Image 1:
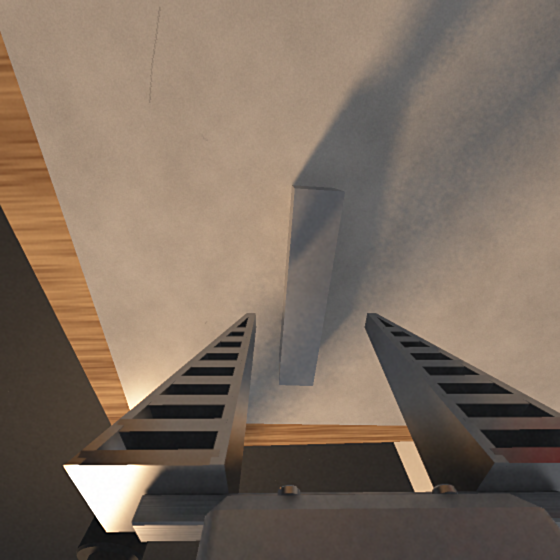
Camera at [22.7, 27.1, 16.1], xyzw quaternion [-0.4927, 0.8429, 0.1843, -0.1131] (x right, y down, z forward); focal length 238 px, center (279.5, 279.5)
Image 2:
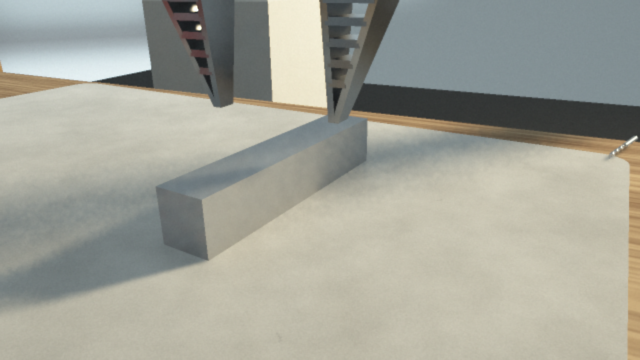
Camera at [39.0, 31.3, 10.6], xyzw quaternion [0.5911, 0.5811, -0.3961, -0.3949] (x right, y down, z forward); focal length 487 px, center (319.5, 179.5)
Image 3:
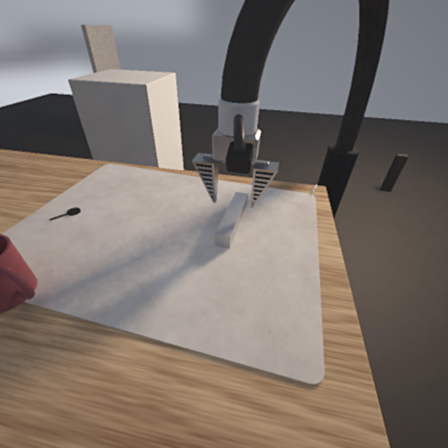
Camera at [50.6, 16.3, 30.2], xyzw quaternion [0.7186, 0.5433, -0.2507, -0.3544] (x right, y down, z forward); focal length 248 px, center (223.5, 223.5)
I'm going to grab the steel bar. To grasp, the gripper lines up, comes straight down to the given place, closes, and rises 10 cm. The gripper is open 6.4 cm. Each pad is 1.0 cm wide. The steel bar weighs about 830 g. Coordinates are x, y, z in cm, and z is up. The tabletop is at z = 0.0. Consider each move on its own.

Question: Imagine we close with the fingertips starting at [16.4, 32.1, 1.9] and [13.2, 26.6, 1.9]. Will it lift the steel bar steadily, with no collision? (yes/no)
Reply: yes

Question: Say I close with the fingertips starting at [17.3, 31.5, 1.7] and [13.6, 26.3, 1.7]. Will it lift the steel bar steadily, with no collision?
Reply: Yes.

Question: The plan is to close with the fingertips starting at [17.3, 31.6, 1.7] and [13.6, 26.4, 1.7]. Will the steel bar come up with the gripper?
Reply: Yes
